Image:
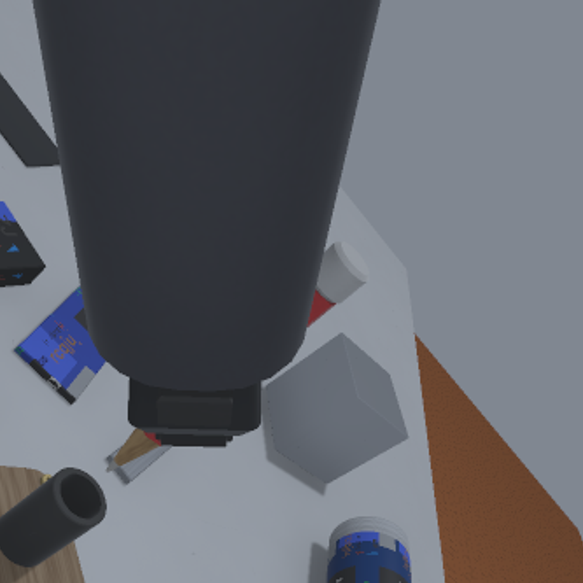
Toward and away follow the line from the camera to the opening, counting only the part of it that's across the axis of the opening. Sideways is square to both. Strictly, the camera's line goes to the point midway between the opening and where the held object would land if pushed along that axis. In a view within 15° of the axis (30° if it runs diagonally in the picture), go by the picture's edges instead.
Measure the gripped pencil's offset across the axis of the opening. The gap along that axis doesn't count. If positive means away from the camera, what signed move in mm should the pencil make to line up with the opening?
+3 mm
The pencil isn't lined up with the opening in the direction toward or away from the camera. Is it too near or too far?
Too near
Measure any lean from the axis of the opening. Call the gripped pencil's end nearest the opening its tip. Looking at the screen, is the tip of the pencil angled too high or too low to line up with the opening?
Too low
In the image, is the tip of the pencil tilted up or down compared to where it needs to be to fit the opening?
down
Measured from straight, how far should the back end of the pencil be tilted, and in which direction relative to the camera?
2.6°, away from the camera
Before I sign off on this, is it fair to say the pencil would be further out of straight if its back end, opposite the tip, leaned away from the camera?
No
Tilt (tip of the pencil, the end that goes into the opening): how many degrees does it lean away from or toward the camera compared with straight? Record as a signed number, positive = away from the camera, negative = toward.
2.6°
